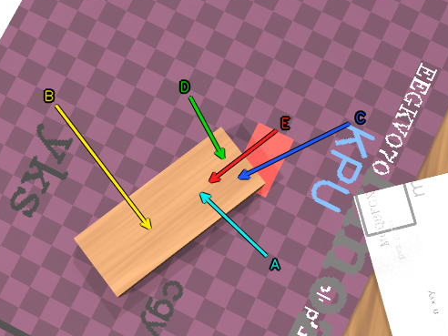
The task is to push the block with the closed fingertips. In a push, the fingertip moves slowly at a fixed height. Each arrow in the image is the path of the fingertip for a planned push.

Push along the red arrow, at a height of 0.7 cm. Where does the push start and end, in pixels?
From (275, 130) to (210, 180)

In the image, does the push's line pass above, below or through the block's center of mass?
Through it

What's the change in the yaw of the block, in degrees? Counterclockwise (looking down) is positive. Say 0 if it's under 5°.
0
